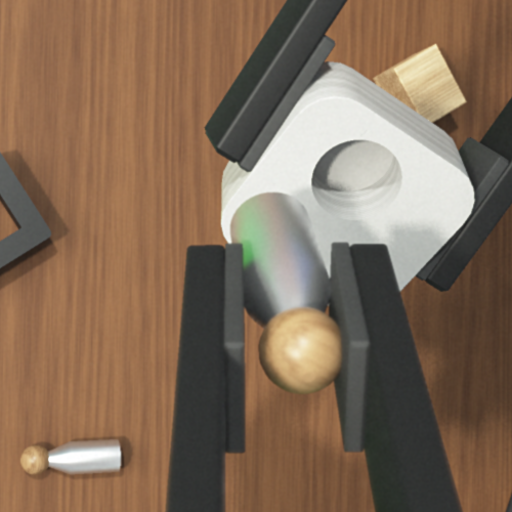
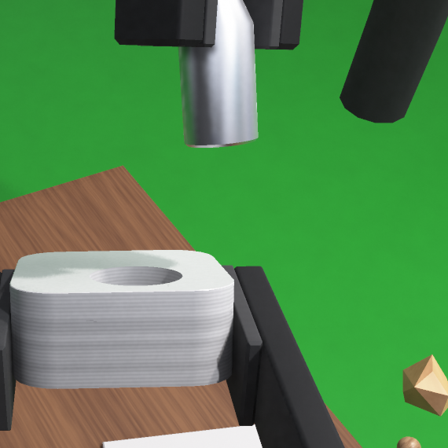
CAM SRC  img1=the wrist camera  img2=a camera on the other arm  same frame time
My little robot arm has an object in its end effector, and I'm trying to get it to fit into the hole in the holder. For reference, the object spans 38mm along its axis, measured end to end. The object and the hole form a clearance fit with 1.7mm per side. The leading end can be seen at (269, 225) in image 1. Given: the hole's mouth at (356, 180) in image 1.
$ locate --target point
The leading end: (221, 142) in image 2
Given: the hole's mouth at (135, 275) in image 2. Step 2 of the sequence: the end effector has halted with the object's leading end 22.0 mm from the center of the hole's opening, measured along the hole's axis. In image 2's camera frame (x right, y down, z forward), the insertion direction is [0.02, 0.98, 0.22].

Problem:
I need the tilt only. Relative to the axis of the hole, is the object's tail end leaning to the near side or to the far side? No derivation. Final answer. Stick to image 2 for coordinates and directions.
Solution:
near side
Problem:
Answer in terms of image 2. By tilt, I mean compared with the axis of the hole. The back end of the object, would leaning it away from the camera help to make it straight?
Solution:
Yes
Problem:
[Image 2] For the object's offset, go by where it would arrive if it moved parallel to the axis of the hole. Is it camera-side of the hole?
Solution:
No.
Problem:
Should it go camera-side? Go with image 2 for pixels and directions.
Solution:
Yes.
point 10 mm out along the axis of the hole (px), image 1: (362, 208)
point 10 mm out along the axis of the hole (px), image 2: (135, 217)
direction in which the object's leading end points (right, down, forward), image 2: [0.10, 0.96, 0.27]
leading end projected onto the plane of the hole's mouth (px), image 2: (218, 266)
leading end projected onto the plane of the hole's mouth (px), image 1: (265, 162)
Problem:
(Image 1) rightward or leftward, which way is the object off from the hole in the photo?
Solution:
leftward
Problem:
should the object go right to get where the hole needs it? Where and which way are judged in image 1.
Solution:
yes
